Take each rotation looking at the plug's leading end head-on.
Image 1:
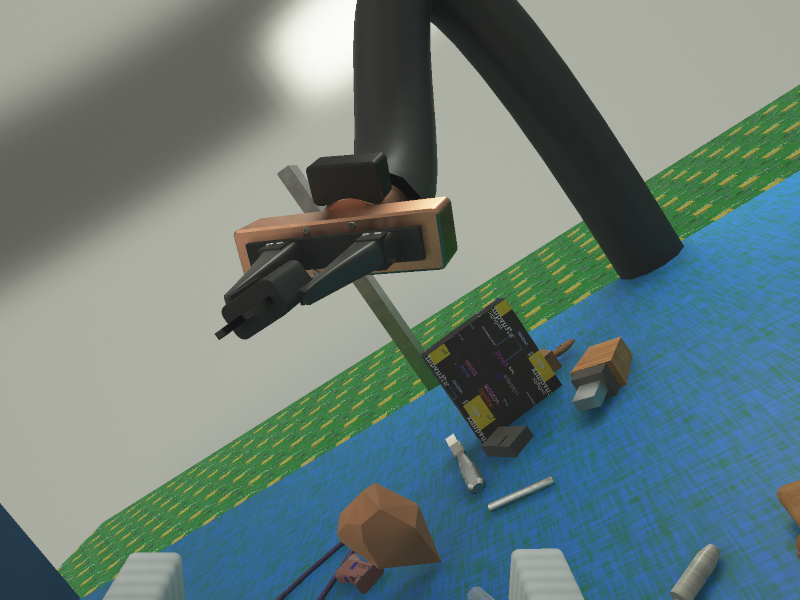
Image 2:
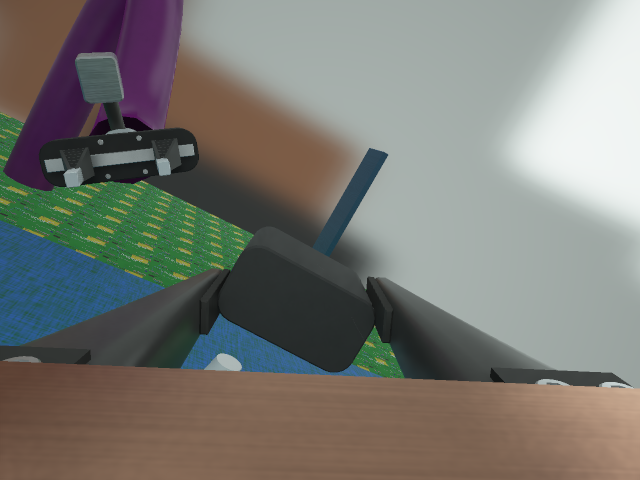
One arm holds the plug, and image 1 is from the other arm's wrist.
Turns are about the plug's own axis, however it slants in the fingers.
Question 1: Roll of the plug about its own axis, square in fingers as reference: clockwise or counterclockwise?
Counterclockwise

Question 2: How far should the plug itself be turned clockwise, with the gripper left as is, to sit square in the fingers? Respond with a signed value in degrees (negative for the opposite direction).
26
